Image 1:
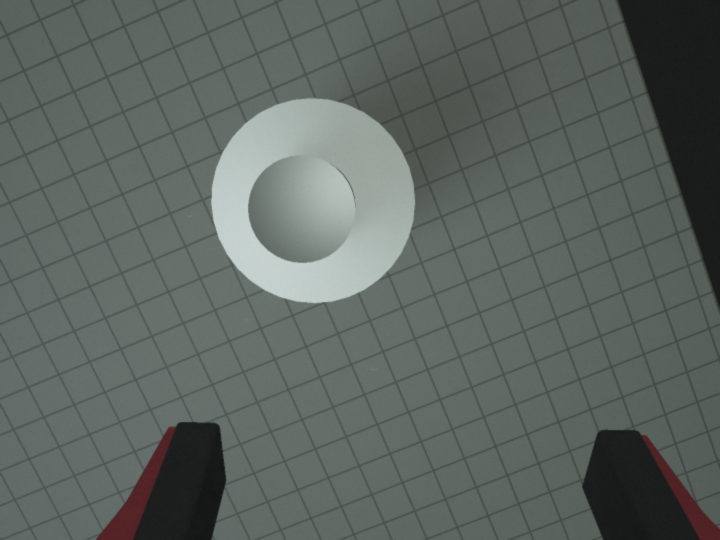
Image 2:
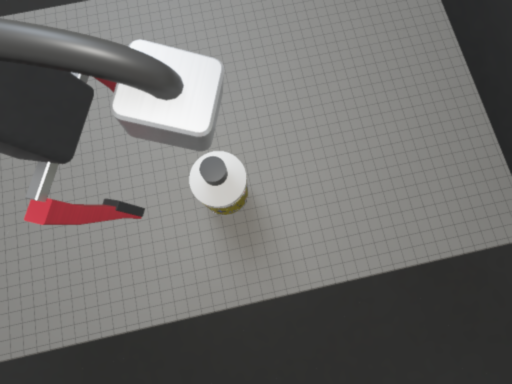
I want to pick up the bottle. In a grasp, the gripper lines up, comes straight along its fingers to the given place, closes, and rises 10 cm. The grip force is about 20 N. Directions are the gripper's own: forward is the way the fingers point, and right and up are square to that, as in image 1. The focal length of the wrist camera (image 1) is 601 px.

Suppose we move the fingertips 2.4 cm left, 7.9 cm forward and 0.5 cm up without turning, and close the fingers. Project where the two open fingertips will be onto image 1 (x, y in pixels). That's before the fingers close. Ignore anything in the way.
(193, 237) and (419, 241)

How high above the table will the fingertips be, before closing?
12.3 cm

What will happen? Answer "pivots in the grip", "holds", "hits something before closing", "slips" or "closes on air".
holds
